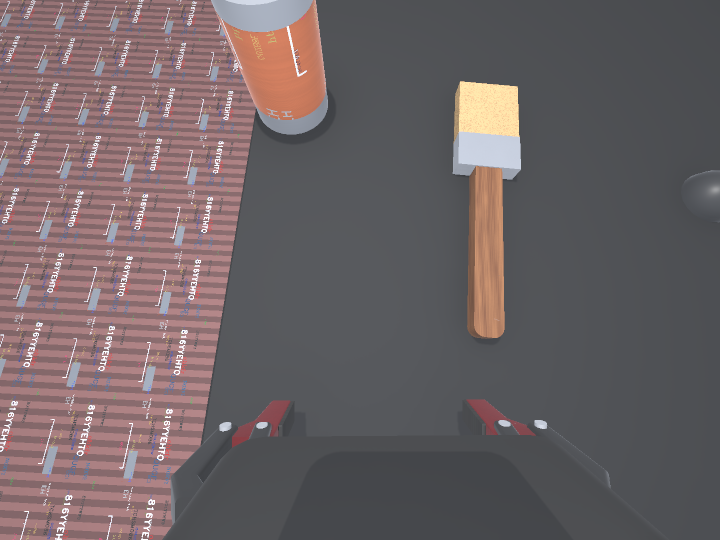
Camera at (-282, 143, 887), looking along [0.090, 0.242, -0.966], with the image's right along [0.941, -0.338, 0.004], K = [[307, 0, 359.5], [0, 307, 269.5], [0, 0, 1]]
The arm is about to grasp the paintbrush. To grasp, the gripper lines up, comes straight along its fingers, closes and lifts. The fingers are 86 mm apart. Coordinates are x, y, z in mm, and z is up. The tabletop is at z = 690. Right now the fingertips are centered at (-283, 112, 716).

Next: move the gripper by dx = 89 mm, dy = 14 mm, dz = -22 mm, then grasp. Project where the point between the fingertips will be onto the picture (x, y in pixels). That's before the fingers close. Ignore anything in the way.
(502, 328)

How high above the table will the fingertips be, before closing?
4 mm

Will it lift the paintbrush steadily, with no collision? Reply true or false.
true

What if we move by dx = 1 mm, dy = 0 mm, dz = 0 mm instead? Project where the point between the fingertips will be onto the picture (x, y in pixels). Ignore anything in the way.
(379, 409)
